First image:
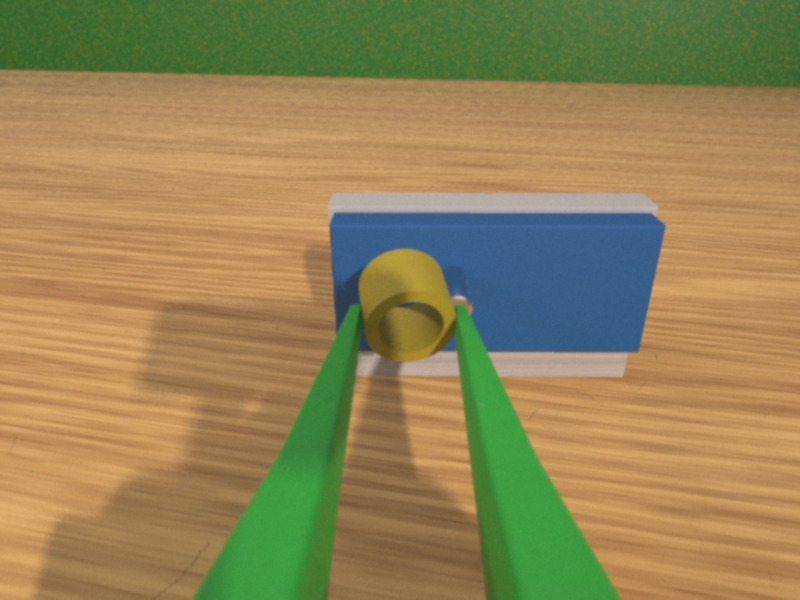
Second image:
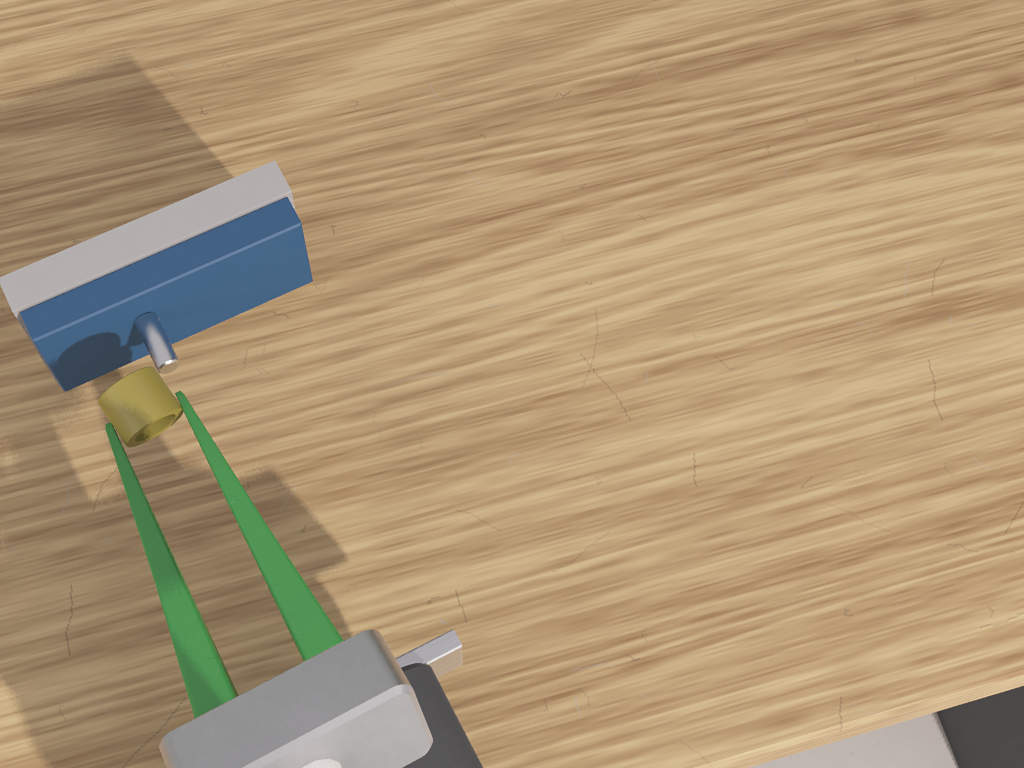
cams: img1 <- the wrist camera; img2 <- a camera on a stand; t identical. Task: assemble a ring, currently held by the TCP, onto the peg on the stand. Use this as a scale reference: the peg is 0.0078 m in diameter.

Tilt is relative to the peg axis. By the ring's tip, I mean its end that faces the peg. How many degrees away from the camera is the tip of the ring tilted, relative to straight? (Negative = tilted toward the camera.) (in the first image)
-12°
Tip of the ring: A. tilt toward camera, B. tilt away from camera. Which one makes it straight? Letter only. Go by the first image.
B
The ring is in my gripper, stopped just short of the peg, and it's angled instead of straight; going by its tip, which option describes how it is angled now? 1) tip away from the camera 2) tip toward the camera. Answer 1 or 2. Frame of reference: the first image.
2
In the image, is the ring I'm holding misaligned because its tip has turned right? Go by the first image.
No
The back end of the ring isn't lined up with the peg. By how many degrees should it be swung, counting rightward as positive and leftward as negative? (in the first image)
-7°
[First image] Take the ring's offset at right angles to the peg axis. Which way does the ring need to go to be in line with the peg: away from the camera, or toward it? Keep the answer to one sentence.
It needs to go away from the camera.
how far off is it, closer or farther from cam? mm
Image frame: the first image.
closer, 10.6 mm
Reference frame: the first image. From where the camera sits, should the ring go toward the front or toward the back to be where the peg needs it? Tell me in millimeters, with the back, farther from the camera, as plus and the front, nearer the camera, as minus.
+10.6 mm
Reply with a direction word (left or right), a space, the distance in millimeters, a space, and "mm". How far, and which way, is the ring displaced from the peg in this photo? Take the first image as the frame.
left 13.8 mm
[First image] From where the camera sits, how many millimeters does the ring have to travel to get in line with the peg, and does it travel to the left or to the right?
13.8 mm, to the right
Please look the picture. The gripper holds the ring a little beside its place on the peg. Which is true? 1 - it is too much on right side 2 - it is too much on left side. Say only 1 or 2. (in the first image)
2
